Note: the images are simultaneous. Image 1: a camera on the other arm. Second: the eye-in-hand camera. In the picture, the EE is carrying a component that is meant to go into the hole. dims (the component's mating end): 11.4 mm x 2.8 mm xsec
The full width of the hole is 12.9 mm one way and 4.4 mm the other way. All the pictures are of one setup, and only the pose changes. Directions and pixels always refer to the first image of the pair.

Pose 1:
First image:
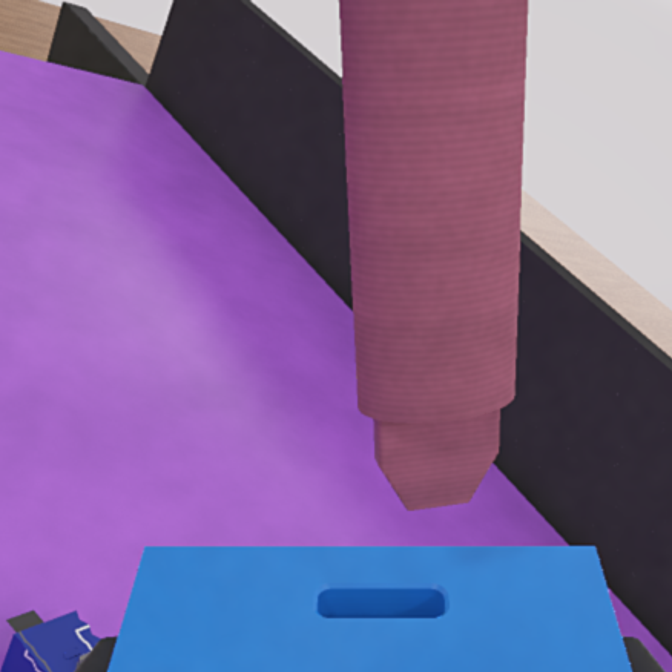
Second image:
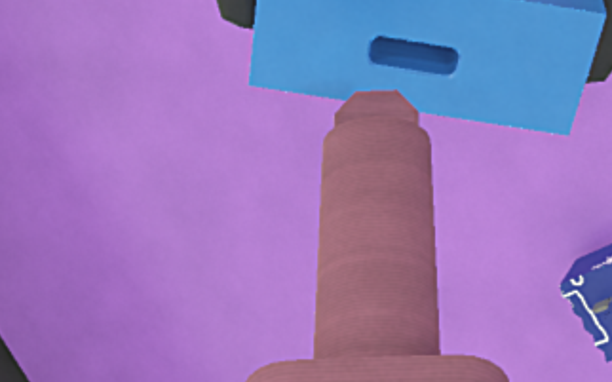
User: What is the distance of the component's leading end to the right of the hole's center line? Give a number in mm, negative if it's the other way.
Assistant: +5.2

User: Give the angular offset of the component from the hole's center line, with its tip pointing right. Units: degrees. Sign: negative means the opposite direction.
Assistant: +2.4

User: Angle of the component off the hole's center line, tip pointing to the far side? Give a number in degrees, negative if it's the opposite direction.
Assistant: -6.4

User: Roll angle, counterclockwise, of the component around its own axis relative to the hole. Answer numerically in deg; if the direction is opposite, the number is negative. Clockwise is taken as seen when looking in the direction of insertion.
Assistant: +12.0

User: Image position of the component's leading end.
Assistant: (437, 503)

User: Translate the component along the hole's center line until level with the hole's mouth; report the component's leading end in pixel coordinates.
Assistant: (432, 598)

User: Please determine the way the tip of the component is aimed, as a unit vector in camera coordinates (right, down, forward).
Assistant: [0.04, 0.88, 0.47]

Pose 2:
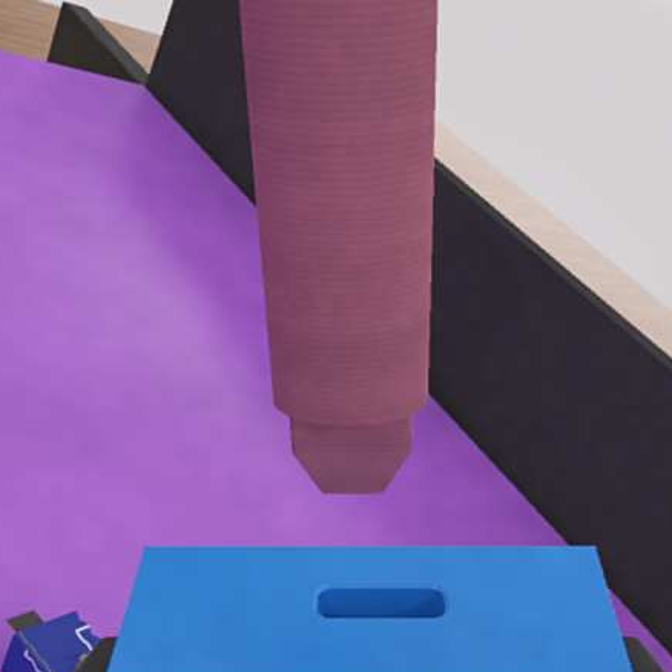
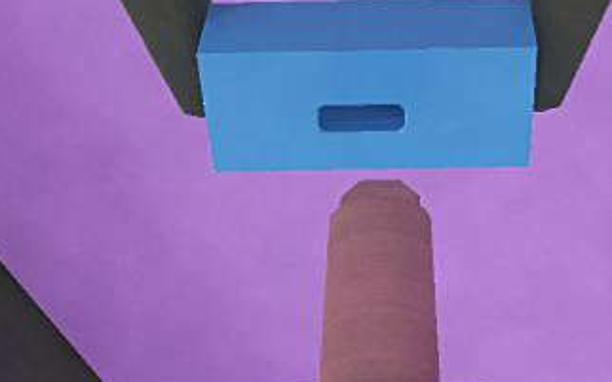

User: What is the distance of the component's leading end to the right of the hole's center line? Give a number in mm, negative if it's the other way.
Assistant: -2.8

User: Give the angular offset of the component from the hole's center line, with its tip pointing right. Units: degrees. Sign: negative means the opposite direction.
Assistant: +0.7

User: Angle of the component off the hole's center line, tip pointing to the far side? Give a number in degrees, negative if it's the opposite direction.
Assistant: +2.0

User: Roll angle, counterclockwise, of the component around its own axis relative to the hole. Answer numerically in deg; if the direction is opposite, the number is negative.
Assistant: +0.3

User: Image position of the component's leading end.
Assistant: (352, 489)

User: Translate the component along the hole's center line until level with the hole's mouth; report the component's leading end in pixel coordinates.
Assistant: (353, 570)

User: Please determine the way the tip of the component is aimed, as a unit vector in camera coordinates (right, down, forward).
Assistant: [0.01, 0.80, 0.60]
